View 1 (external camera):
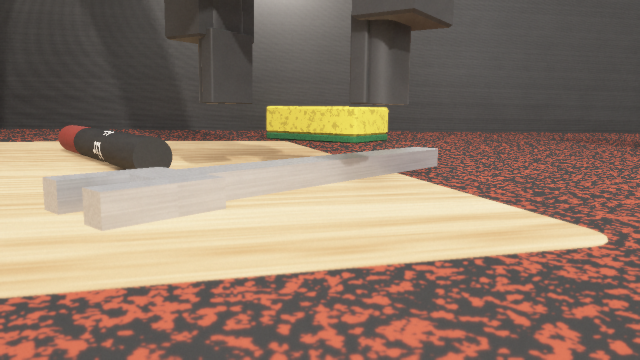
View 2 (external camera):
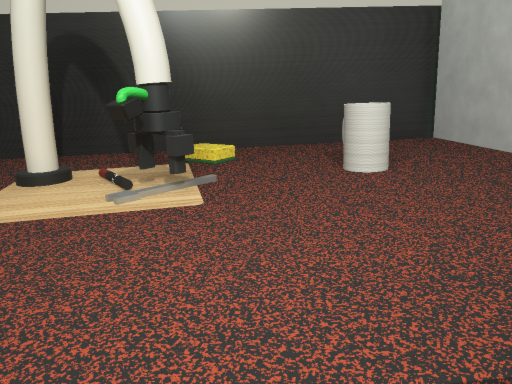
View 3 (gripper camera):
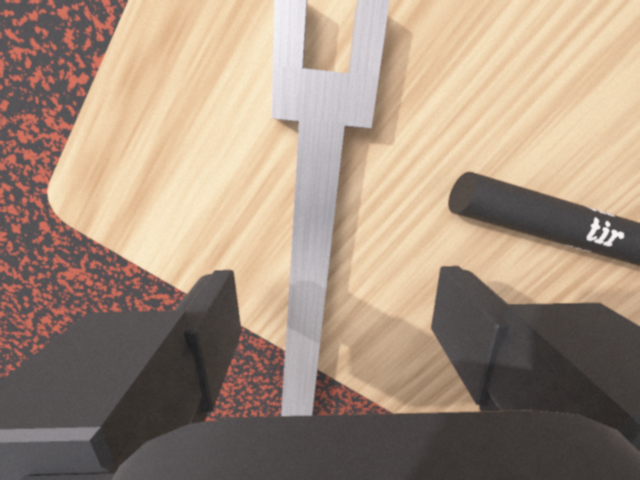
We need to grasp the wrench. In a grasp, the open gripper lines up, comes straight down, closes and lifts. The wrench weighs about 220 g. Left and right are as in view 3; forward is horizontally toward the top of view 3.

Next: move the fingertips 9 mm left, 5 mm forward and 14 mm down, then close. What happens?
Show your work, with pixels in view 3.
Open fingertips: (222, 268) and (397, 265)
Their height above the table: 15 mm
Way in: clear.
Between the pads: nothing. They close 7 mm short of it.
Answer: The fingers miss it, and close on air.
